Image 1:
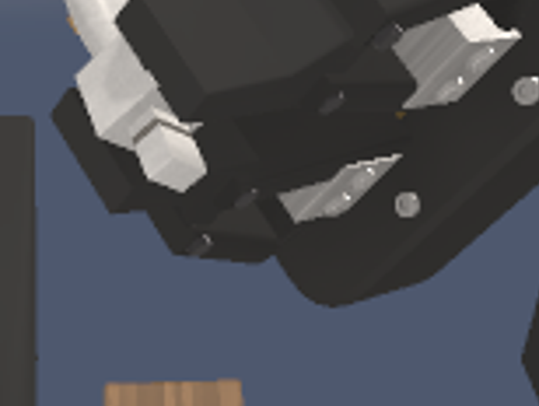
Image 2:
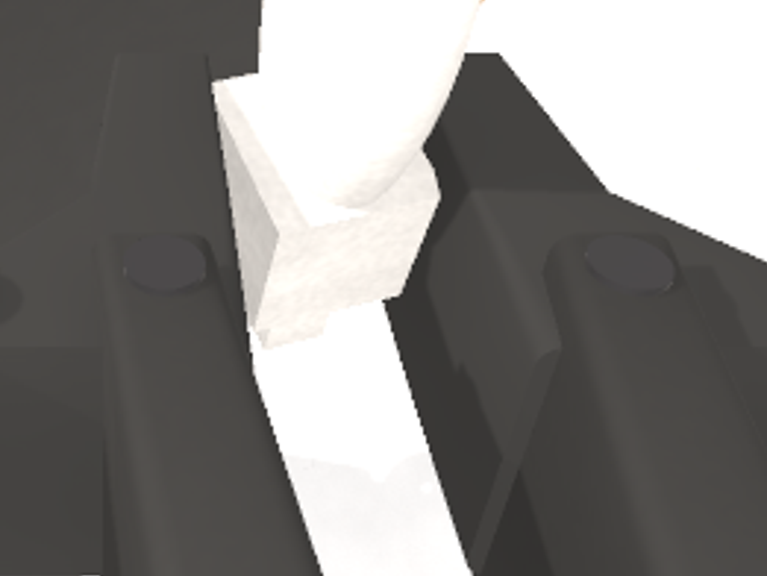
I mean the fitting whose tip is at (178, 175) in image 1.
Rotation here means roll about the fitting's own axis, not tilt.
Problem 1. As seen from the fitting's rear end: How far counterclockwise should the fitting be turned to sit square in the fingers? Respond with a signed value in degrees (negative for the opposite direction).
-16

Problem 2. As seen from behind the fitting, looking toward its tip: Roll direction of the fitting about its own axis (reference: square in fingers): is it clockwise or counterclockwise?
Counterclockwise

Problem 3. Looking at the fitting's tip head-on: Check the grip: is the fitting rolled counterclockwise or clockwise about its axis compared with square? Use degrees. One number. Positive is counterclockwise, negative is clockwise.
-16

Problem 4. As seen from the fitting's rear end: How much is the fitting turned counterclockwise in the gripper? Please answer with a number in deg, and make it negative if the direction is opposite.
16

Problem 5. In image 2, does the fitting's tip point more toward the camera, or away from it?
Away
